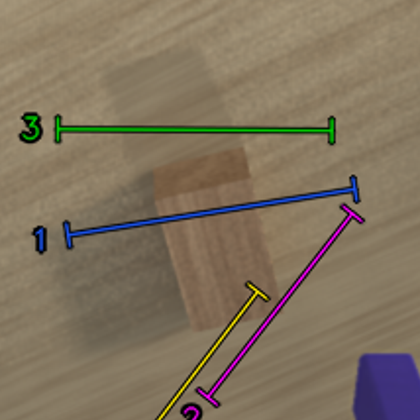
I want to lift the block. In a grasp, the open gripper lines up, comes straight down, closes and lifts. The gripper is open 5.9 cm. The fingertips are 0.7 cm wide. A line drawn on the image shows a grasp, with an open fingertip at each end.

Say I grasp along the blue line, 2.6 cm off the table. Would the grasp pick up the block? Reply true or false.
false
